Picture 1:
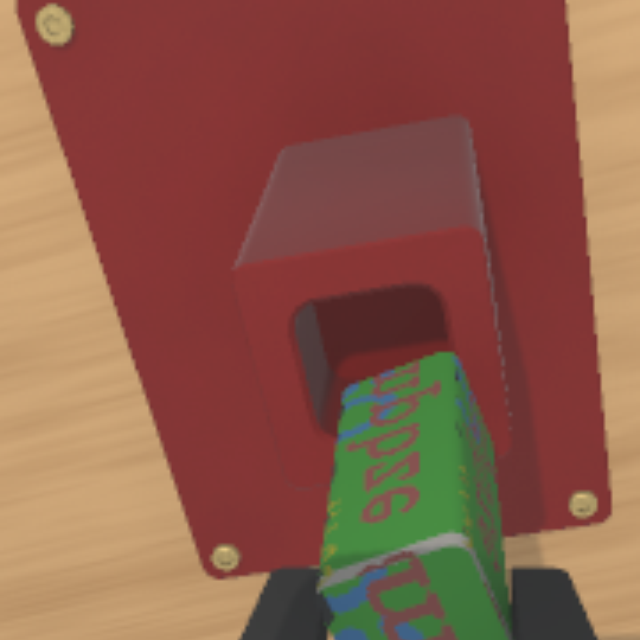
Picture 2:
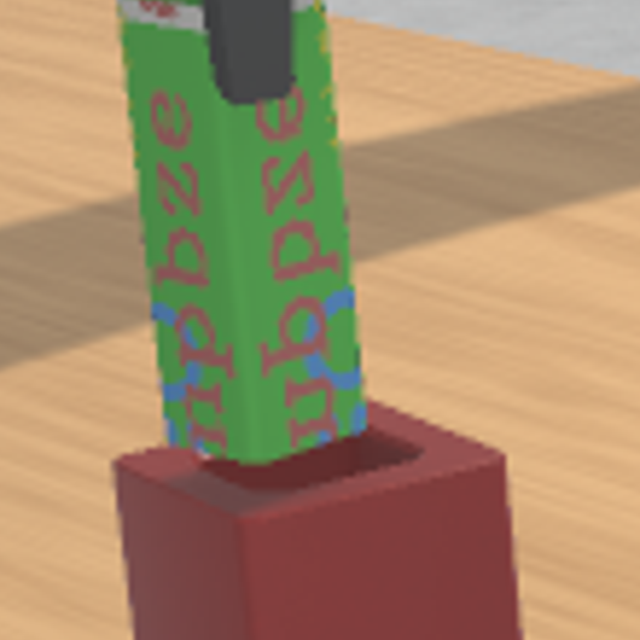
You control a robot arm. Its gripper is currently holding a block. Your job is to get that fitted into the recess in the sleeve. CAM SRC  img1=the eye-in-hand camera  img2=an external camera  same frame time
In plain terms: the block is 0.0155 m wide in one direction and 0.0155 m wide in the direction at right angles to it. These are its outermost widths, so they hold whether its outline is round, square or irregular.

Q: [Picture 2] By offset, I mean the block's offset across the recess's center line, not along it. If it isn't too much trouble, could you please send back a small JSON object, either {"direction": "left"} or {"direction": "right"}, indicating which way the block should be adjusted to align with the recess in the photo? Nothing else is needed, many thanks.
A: {"direction": "right"}

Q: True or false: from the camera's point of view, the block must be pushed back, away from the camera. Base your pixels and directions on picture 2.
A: True

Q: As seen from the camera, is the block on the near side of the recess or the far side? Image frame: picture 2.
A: near

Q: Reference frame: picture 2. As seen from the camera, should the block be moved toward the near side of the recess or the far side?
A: far
